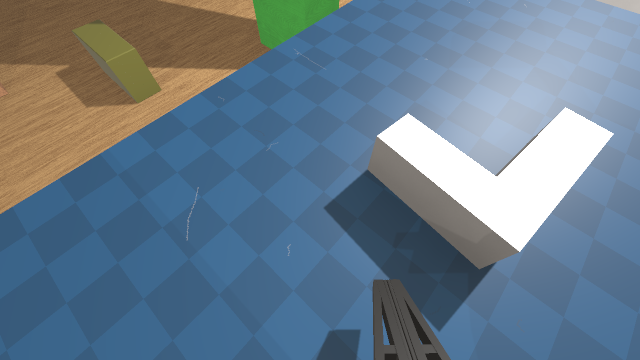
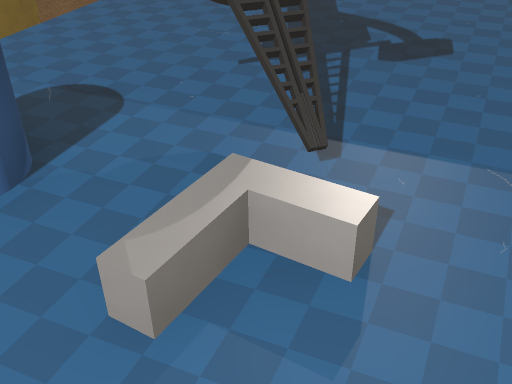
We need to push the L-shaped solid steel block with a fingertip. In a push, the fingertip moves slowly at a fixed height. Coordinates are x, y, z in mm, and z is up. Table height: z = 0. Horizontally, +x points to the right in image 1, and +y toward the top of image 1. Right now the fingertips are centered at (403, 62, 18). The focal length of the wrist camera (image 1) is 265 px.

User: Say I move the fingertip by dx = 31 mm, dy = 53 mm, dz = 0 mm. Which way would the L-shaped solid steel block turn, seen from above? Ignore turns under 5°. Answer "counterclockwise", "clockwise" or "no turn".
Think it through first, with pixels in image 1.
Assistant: The push goes from (385, 283) to (432, 173).
In image 1, it goes mostly up.
The center of mass is at (487, 180). Projected to the push's height, it's at (490, 176).
The push's line passes left of the center of mass.
Pushing up, left of the center of mass, turns it clockwise.
Answer: clockwise
